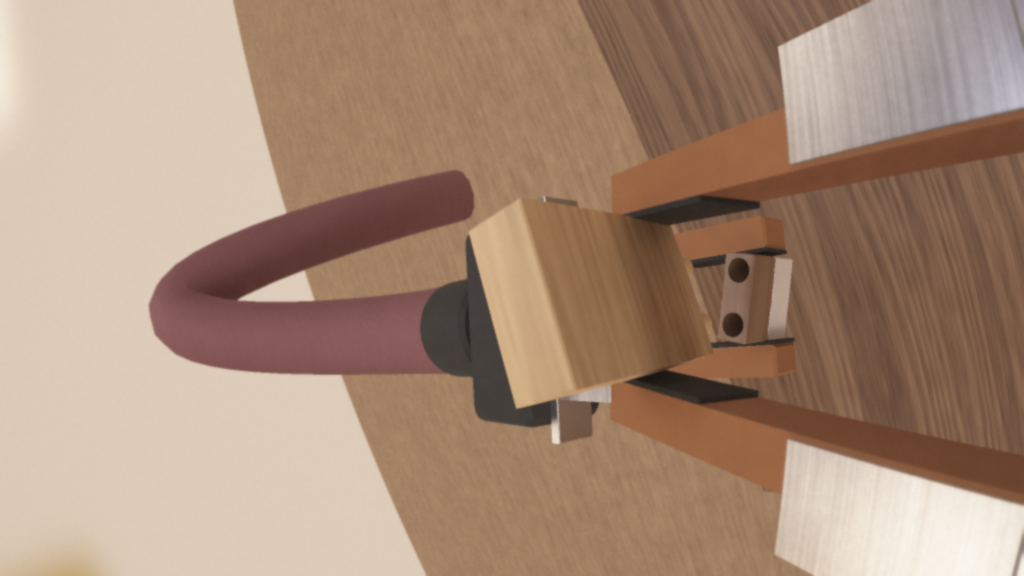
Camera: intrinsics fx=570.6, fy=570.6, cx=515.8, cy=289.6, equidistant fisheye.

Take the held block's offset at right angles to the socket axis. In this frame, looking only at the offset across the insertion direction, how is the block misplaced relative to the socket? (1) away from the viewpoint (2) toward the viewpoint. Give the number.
1

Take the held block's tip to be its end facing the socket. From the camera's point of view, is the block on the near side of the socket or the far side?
The far side.

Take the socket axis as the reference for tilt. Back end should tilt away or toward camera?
away

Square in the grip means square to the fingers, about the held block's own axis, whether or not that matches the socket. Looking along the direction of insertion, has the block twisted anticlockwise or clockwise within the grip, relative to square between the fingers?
anticlockwise

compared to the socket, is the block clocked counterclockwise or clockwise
counterclockwise

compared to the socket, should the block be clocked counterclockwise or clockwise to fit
clockwise

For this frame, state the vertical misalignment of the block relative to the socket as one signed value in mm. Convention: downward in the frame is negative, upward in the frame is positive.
+1 mm

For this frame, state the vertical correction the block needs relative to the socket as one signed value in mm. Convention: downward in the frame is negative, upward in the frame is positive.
-1 mm
